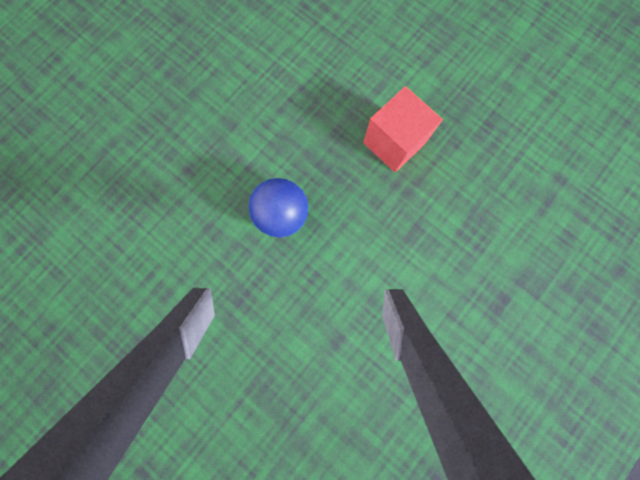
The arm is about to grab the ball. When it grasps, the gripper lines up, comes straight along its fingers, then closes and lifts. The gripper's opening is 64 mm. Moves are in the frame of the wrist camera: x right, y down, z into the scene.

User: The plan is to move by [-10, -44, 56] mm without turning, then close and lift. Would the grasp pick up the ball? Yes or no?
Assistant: Yes
